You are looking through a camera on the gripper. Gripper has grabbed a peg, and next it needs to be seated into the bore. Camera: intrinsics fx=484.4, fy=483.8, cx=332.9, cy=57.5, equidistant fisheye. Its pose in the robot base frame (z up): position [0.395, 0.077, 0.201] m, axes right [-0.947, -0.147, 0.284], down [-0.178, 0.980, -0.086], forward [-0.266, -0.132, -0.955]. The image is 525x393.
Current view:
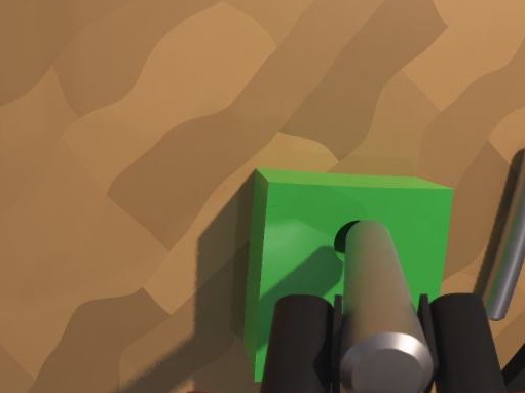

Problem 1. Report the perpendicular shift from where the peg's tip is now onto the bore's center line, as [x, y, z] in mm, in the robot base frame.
[-0.8, 4.5, 0.0]

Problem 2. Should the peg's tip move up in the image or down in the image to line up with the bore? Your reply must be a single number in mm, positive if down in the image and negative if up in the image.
4.5

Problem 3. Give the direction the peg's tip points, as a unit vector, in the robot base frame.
[-0.32, -0.02, -0.95]

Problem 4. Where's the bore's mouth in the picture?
[356, 242]

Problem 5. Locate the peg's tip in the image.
[368, 239]

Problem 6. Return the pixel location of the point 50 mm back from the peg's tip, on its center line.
[375, 290]

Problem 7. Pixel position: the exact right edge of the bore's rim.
[377, 240]

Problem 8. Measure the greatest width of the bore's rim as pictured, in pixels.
46 px

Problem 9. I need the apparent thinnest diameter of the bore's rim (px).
41 px

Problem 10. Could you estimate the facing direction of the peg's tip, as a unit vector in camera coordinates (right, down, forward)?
[0.04, 0.12, 0.99]

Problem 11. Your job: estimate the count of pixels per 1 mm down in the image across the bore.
2.5

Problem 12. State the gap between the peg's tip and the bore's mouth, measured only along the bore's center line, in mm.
12.8 mm

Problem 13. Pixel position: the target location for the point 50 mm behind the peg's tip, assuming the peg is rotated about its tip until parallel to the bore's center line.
[437, 289]

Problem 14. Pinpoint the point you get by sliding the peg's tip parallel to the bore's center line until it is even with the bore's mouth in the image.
[356, 230]
